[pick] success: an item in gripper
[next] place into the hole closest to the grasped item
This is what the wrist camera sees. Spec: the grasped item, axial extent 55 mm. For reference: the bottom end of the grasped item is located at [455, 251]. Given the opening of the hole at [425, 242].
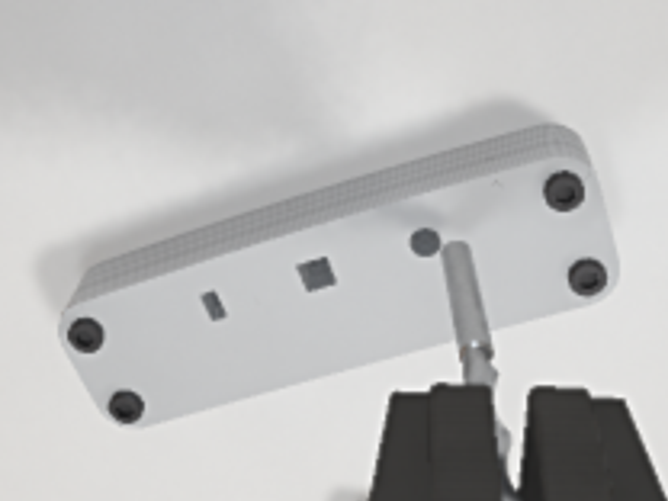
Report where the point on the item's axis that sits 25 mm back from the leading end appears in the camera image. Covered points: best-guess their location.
[477, 359]

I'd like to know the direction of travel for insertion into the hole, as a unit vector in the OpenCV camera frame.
[0.02, -0.62, 0.79]

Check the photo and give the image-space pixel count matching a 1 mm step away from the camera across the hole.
5.8

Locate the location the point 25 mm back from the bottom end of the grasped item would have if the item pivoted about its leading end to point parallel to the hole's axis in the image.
[461, 339]

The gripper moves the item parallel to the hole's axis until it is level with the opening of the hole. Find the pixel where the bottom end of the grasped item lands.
[454, 232]

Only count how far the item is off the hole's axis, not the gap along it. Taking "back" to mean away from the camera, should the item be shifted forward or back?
back

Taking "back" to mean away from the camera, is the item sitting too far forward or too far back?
too far forward

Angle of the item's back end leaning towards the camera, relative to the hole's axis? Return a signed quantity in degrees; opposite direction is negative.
-7.3

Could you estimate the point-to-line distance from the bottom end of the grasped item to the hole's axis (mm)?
4.8
